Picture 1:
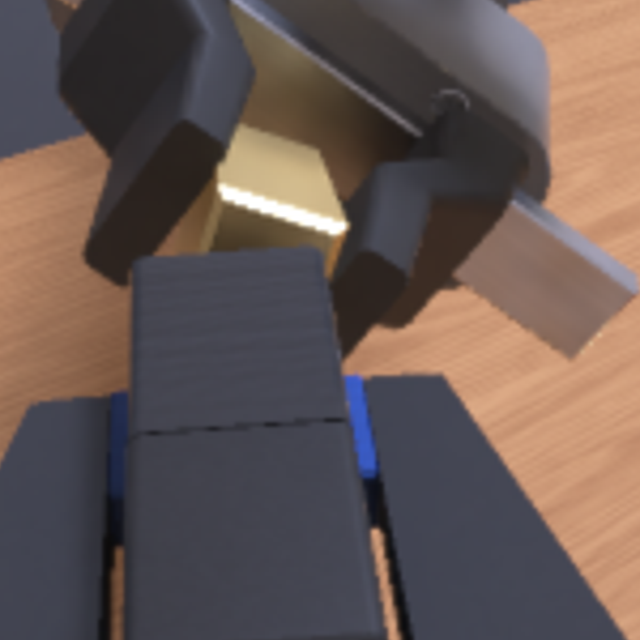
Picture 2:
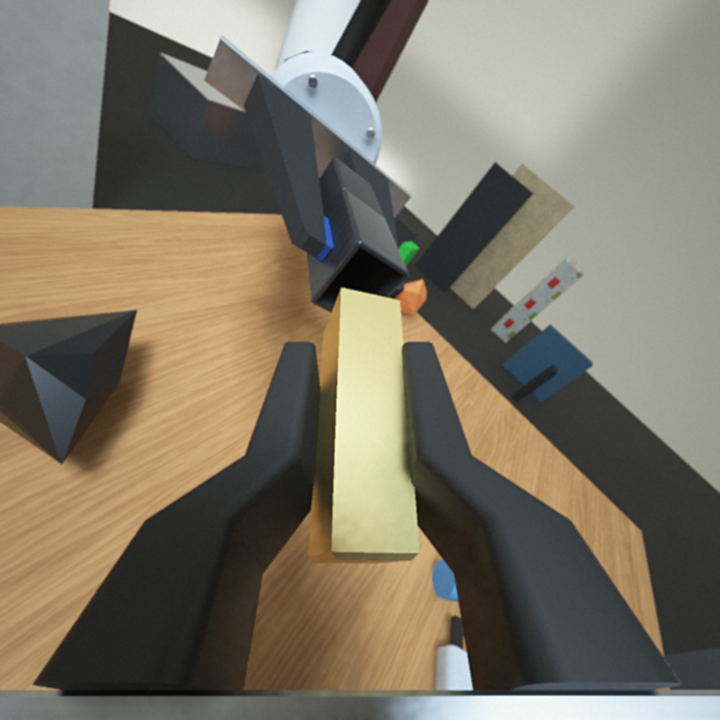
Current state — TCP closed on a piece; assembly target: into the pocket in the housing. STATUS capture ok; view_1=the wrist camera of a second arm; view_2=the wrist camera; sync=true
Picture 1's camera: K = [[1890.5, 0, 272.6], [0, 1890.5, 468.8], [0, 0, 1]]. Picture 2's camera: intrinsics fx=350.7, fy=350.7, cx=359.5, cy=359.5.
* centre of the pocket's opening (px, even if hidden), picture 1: [234, 355]
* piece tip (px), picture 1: [256, 291]
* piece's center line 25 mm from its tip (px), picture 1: [249, 241]
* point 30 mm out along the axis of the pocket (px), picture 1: [224, 220]
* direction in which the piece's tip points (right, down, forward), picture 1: [0.04, 0.31, -0.95]
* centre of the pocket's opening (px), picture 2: [359, 288]
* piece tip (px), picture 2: [358, 315]
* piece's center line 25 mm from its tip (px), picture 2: [358, 413]
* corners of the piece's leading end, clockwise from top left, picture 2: [344, 288], [393, 299], [370, 337], [327, 330]
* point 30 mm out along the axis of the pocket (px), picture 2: [381, 374]
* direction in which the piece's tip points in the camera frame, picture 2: [0.00, -0.85, 0.52]
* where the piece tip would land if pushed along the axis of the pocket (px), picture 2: [351, 284]
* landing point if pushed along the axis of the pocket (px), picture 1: [262, 353]

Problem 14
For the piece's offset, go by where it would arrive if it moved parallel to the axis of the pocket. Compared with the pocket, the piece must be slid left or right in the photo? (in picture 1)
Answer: Left

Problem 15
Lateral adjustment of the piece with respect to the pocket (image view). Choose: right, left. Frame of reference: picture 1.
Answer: Left

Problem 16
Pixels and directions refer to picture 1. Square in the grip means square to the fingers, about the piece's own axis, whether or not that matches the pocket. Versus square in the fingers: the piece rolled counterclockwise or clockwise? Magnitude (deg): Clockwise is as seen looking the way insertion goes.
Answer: 18° clockwise

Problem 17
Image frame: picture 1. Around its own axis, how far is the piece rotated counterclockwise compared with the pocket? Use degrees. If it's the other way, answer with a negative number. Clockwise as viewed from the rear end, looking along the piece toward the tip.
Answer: 22

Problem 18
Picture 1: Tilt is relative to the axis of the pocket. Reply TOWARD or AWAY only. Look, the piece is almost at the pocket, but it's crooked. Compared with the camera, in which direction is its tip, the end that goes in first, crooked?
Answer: TOWARD

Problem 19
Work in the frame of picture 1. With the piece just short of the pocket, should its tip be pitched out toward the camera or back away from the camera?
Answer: Back away from the camera
